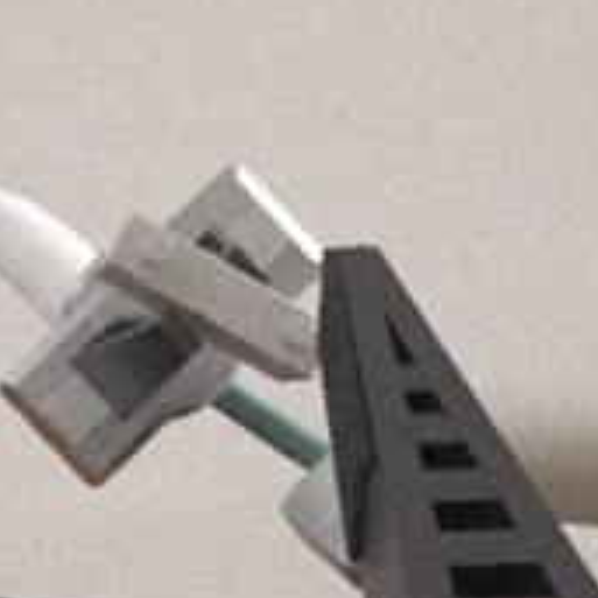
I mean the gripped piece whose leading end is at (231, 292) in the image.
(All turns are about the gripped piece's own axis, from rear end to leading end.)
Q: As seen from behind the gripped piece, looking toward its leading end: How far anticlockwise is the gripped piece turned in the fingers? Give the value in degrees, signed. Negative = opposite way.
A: -17
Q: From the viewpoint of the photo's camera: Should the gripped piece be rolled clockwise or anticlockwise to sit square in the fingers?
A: clockwise
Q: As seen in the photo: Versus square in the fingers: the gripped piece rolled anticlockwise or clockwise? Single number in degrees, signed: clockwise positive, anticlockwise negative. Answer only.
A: -17
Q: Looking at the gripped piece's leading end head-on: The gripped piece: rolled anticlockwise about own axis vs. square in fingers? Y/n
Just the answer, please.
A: yes
